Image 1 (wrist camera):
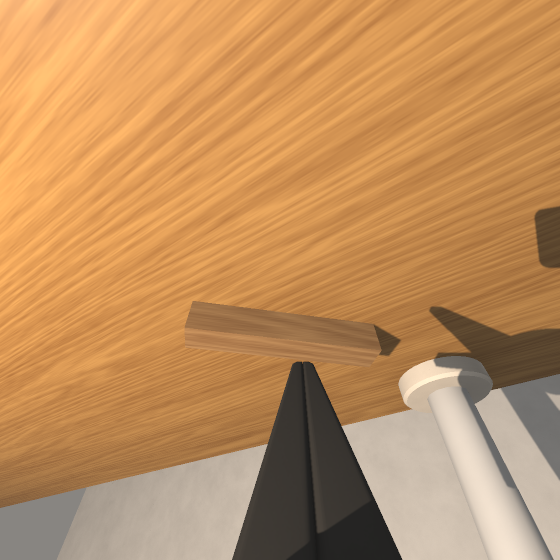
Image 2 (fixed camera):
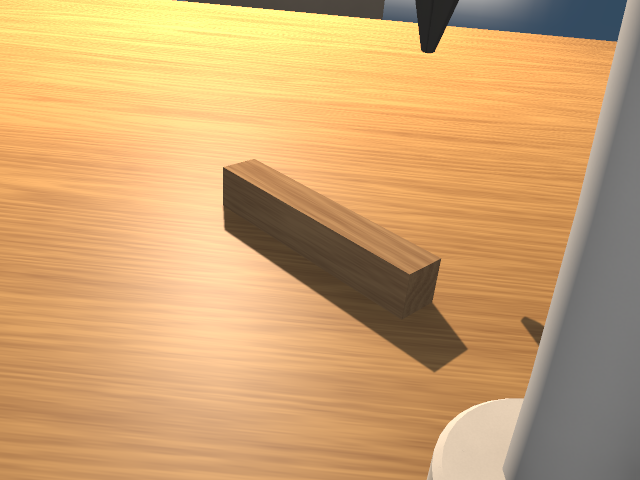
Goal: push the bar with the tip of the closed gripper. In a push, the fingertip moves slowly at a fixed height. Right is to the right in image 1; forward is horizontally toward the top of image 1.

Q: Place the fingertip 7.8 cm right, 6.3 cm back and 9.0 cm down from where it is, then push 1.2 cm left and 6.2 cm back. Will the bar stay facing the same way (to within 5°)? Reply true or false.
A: false
